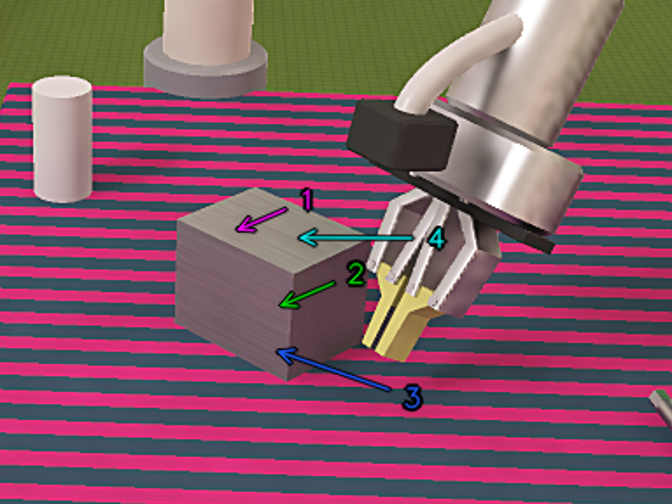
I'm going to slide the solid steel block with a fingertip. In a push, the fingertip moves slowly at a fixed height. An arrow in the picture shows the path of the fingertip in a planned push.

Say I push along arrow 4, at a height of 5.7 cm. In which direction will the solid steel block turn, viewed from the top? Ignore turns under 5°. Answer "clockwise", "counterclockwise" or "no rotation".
clockwise
